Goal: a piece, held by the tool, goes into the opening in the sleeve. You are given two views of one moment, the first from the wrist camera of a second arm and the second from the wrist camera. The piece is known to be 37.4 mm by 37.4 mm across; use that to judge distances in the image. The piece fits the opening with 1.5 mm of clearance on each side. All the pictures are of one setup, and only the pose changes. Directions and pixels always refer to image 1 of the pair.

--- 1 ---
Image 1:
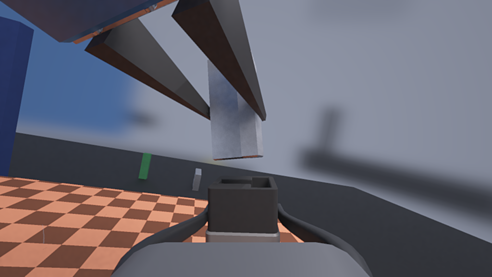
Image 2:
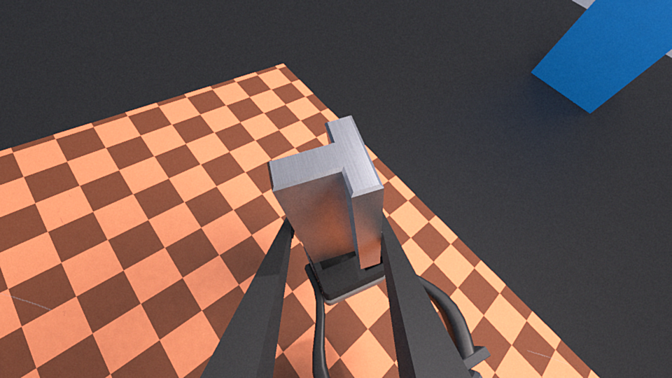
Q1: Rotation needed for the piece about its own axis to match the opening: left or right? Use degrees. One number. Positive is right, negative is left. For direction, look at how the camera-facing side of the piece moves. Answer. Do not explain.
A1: 7.4

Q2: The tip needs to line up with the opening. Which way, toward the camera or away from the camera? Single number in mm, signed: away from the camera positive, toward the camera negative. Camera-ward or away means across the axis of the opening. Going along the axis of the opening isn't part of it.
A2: 2

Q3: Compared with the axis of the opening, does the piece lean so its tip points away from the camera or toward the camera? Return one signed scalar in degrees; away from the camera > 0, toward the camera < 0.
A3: -6.1

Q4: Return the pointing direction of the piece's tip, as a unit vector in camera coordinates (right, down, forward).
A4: [0.07, 0.99, -0.12]

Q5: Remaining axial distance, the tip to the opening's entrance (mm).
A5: 18 mm

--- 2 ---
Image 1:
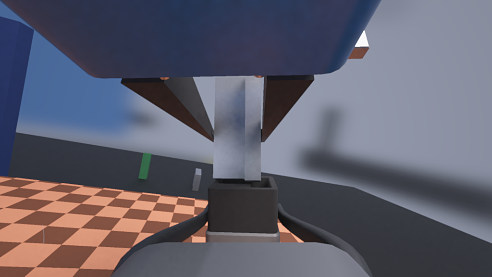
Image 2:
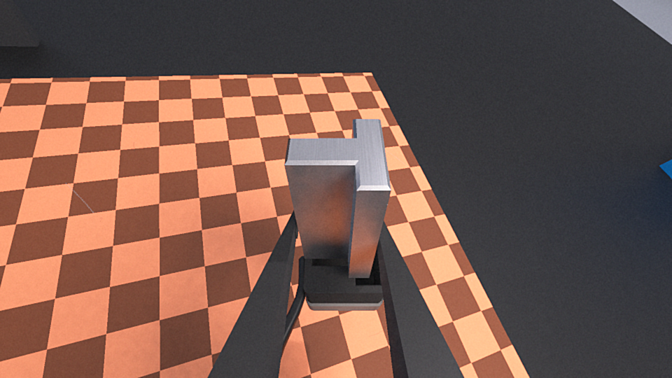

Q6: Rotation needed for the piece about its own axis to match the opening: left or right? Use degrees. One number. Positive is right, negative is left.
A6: 0.0

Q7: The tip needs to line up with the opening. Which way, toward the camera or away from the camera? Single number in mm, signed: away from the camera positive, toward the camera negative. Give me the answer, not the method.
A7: -2

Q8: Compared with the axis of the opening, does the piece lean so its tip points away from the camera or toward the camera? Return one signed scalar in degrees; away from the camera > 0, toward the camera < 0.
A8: -4.7

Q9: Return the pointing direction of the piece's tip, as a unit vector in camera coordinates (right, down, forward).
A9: [0.00, 1.00, -0.10]

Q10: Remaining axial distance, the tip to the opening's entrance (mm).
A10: 2 mm

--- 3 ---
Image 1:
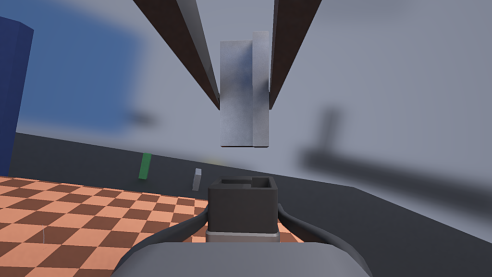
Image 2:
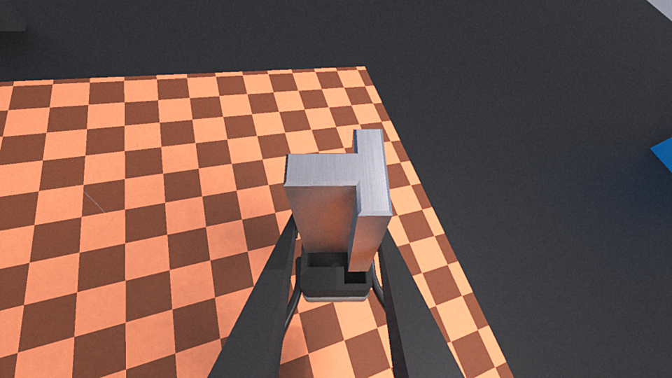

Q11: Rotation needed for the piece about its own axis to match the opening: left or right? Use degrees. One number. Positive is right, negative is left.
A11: 0.0

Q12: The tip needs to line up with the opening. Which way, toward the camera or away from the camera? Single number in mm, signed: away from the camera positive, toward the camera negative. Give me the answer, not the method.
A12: 0

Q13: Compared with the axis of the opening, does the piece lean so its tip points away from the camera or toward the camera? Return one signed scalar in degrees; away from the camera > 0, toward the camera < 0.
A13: 0.1

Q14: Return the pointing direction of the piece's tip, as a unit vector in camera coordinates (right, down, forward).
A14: [0.00, 1.00, -0.01]

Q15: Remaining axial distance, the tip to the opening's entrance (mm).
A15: 28 mm

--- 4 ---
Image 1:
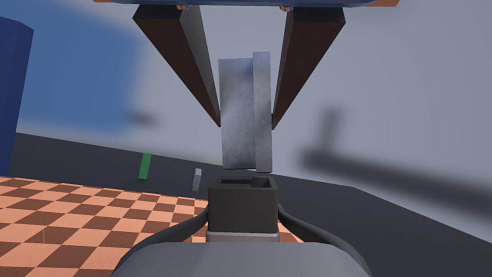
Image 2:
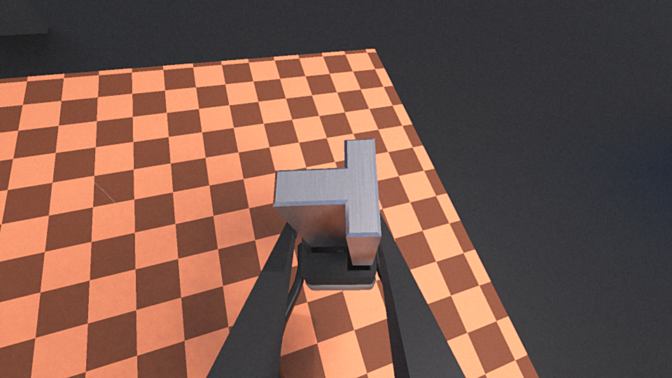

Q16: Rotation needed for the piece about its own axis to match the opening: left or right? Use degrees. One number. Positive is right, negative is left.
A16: 0.0

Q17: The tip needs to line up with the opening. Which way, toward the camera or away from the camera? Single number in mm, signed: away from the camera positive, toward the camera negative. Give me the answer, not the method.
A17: 1

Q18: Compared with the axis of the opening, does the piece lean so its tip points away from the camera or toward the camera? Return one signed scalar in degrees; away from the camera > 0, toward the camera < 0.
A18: 5.8

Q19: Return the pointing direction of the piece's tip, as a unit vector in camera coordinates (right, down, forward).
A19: [0.03, 1.00, 0.09]

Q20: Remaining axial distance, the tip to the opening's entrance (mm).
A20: 11 mm

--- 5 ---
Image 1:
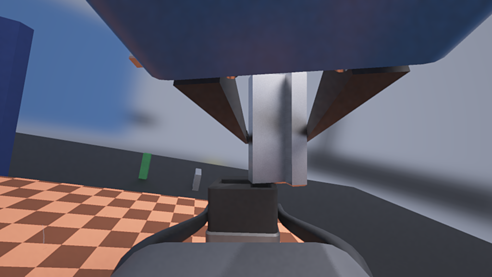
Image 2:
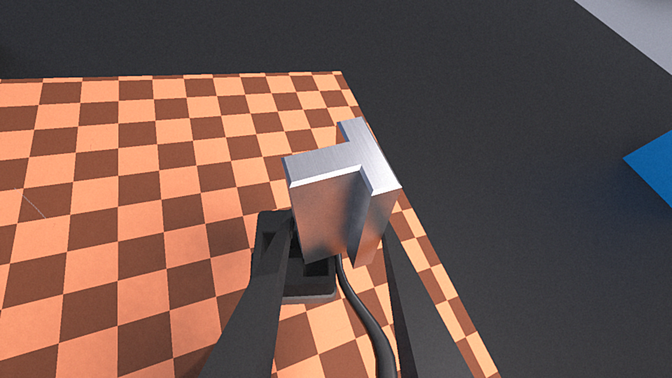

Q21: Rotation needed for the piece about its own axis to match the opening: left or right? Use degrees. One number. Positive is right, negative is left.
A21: -15.6

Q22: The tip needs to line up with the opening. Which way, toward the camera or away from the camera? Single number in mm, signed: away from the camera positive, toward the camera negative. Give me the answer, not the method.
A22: 2

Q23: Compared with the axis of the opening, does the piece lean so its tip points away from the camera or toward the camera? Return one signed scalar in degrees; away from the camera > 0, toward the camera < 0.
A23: 0.0

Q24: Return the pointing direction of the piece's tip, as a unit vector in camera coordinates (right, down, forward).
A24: [0.00, 1.00, -0.01]

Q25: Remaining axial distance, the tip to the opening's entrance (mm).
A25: 0 mm

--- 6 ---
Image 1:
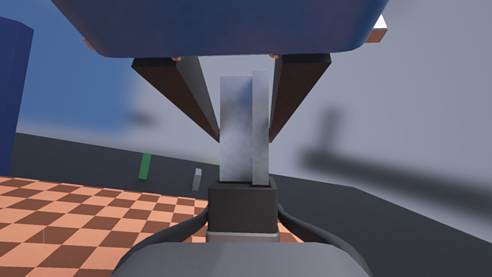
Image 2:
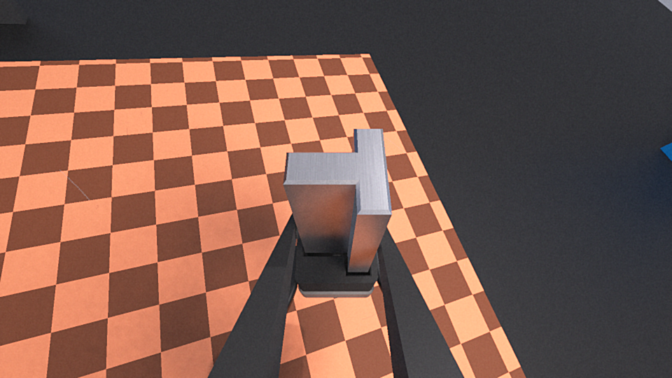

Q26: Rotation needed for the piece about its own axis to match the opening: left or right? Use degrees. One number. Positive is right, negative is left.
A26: 0.0

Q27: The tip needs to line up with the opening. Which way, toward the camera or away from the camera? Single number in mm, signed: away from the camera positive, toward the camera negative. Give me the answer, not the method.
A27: 0

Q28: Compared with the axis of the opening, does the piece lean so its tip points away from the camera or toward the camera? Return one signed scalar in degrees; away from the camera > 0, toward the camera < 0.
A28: -0.3

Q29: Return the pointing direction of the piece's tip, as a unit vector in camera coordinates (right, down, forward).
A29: [0.00, 1.00, -0.02]

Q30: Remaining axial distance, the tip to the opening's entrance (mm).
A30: 0 mm
